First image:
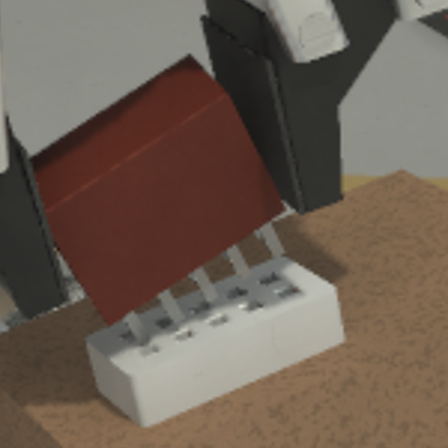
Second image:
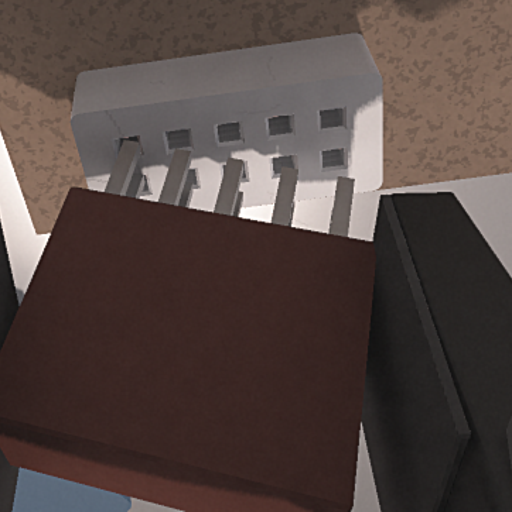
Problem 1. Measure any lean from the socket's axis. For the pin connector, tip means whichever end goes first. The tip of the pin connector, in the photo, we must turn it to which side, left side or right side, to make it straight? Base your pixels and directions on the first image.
left
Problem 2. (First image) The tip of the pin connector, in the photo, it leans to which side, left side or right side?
right
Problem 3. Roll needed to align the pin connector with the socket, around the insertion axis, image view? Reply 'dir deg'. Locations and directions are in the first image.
ccw 7.0
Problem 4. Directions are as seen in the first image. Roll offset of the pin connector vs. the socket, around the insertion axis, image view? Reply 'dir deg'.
cw 7.0
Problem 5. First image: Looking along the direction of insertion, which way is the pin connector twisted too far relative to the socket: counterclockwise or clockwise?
clockwise
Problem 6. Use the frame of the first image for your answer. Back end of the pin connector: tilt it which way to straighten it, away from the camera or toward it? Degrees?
Away from the camera, 17.3°
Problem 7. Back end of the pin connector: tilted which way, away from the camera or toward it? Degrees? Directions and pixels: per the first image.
Toward the camera, 17.3°
